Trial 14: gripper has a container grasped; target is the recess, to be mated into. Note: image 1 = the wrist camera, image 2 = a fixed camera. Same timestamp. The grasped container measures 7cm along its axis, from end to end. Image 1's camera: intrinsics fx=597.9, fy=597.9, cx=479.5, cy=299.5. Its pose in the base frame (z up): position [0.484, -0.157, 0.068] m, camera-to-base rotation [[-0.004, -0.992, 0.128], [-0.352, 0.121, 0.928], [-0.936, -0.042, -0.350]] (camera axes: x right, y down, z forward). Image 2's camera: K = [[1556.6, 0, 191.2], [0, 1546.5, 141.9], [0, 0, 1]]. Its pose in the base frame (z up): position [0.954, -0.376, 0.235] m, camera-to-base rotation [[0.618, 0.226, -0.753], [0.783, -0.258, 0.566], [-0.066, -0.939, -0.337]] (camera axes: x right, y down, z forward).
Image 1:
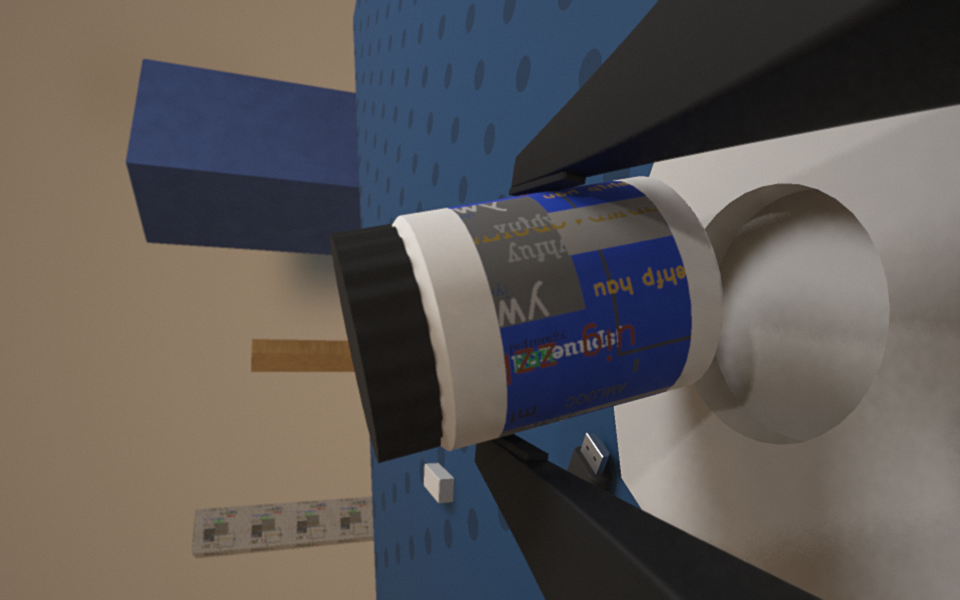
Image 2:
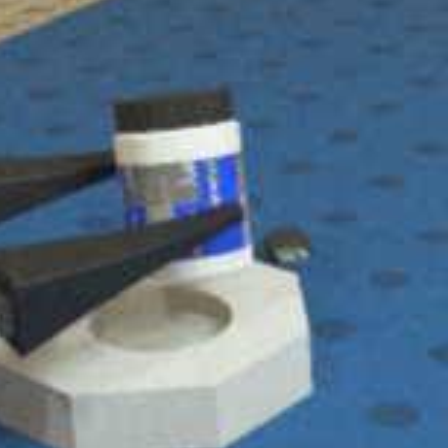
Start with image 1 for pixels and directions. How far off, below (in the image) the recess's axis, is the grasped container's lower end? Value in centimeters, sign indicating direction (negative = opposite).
-0.58

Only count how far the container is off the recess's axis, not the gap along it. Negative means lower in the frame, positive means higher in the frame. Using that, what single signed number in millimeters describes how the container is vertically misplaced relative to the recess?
+5.8 mm

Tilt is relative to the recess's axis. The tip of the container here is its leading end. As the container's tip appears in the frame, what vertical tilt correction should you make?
Tip tilted down

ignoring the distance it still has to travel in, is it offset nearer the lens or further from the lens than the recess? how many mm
further from the lens, 12.3 mm

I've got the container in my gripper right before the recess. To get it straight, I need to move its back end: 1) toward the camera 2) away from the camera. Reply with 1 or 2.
1
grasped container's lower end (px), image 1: [658, 281]
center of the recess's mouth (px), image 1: [762, 312]
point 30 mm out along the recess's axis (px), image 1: [649, 307]
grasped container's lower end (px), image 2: [191, 272]
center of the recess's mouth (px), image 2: [160, 318]
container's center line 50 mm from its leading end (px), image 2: [177, 146]
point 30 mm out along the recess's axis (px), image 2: [155, 249]
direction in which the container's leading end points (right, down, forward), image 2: [0.11, 0.99, 0.09]
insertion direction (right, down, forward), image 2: [0.07, 0.94, 0.34]
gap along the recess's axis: 1.91 cm
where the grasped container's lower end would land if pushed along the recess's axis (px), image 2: [194, 315]
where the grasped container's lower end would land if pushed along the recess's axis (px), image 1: [723, 285]

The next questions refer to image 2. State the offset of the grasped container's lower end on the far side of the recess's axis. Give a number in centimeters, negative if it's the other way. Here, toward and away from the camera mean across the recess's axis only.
0.03
